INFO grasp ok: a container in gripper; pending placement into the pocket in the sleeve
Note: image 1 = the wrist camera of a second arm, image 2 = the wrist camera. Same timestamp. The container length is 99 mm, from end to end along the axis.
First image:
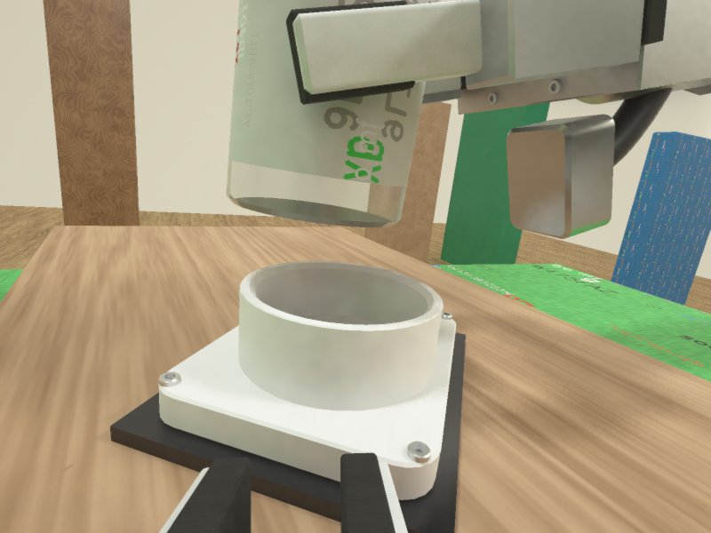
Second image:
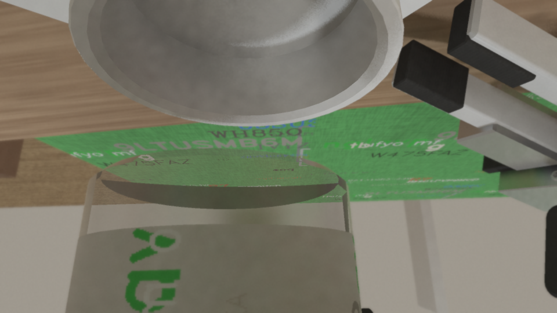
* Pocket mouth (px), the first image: (343, 287)
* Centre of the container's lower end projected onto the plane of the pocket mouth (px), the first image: (309, 282)
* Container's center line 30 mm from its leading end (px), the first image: (326, 121)
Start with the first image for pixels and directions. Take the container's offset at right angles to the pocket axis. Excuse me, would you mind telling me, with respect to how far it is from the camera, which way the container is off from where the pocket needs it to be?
Too far from the camera
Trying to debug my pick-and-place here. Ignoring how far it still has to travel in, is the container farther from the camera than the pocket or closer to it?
Farther
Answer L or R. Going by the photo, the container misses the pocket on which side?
L
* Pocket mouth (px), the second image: (244, 70)
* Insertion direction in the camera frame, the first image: [-0.10, 0.96, 0.26]
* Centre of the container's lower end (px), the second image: (225, 188)
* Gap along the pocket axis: 0.0266 m
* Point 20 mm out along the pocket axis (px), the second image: (244, 149)
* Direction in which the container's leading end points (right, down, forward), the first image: [-0.15, 0.96, 0.24]
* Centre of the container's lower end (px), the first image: (315, 210)
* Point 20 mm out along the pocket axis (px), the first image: (348, 233)
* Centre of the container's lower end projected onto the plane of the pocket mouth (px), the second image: (227, 92)
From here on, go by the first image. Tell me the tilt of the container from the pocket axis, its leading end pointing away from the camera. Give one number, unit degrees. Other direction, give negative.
-0.8
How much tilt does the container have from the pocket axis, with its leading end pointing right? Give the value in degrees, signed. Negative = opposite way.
-2.9
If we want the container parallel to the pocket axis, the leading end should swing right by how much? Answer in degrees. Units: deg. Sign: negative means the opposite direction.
2.9
